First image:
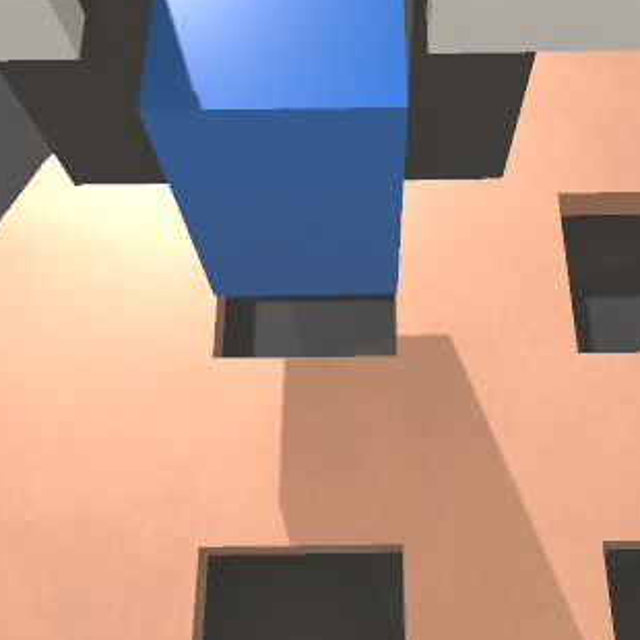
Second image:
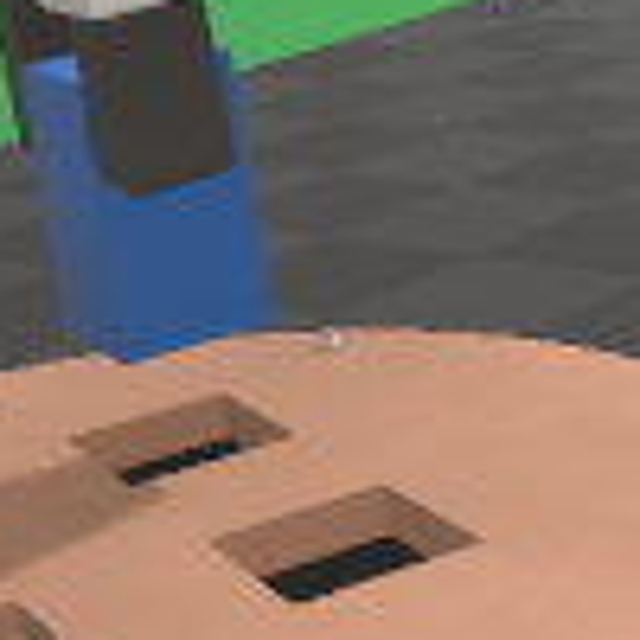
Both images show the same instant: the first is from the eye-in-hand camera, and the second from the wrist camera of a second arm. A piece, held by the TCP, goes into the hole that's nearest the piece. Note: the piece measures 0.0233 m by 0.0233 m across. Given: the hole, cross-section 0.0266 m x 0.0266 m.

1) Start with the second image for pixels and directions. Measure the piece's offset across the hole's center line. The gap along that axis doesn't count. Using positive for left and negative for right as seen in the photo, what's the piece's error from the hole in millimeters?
-1 mm
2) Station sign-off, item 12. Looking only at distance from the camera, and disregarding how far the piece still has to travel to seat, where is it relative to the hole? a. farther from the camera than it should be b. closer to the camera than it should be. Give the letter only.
b
